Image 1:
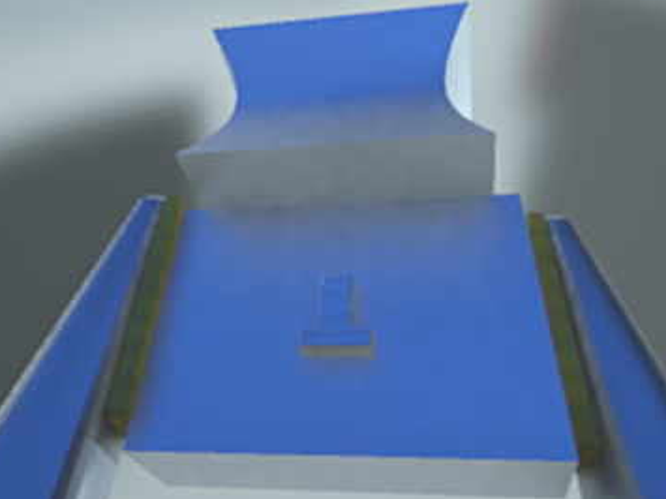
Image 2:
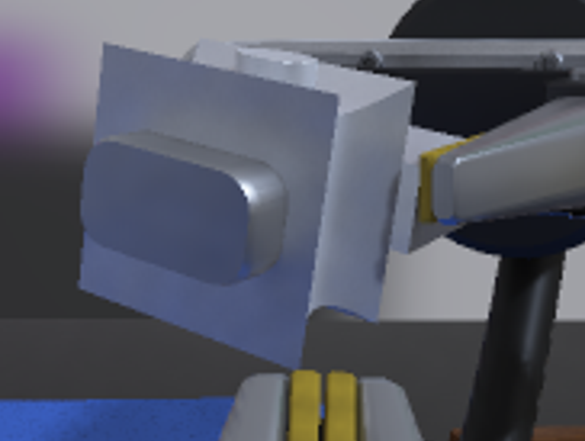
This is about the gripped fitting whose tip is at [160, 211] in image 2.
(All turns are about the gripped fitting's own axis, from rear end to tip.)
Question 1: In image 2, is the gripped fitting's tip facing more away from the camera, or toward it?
Toward

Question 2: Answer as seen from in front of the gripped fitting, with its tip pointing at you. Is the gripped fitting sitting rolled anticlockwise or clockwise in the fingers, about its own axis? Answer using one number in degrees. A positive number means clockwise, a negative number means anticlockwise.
10

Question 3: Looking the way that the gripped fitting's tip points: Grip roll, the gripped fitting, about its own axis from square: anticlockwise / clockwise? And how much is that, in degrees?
Anticlockwise, 10°

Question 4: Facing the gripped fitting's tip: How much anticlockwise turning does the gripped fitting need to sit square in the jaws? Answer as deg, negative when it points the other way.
10
